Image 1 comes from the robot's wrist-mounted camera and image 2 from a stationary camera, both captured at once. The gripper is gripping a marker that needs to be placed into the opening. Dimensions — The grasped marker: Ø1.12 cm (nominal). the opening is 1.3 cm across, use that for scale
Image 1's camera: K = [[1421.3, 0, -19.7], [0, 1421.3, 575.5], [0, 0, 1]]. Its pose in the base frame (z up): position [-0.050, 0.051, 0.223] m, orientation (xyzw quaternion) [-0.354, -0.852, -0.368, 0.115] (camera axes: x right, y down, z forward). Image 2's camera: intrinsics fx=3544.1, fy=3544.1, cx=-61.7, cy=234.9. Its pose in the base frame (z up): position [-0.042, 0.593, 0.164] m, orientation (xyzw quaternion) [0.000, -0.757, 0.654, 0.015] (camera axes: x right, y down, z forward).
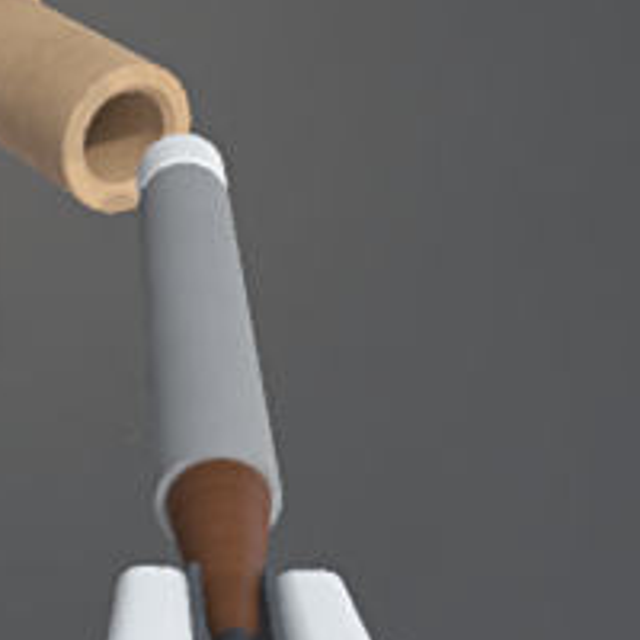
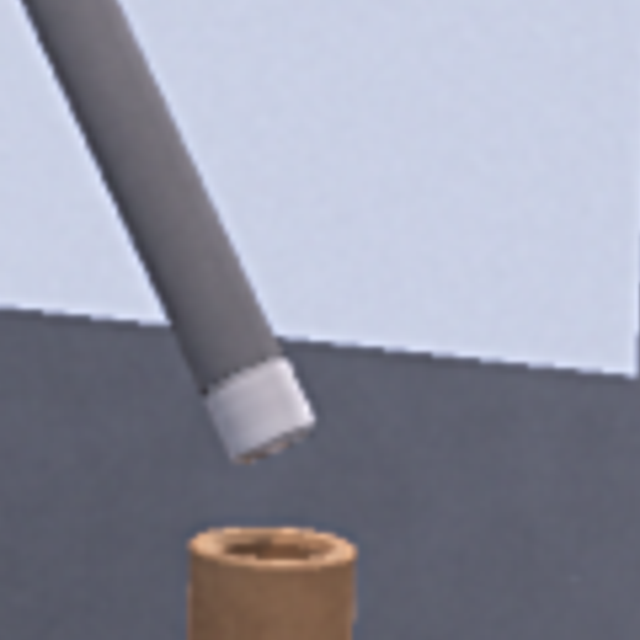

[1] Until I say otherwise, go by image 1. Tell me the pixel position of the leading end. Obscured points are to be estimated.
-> (179, 173)

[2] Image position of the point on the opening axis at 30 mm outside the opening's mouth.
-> (259, 222)

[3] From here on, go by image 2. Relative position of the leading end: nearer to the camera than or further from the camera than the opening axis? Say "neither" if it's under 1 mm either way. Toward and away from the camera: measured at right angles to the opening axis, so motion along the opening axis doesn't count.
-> neither

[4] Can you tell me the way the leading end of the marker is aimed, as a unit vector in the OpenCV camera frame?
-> [0.41, 0.90, -0.16]

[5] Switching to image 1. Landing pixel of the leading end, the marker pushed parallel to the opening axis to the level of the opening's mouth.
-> (129, 142)

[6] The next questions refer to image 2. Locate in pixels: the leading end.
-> (276, 448)

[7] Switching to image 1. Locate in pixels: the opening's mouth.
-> (128, 141)

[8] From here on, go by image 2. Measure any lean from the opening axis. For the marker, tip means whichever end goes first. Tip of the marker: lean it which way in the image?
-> Left

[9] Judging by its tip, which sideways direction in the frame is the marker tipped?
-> Right

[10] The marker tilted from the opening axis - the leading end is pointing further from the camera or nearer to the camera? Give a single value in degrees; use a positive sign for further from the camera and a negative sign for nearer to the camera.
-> -16

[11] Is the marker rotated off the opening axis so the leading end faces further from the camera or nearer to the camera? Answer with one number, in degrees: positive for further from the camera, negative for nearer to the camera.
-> -16

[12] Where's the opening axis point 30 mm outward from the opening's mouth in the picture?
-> (281, 303)

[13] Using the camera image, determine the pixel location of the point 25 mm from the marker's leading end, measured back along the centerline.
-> (191, 263)

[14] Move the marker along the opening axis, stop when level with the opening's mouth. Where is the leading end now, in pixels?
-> (273, 545)

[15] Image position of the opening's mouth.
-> (272, 545)

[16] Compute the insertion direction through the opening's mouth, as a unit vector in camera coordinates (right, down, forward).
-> [-0.02, 0.99, 0.15]

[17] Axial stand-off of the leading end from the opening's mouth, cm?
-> 1.2 cm
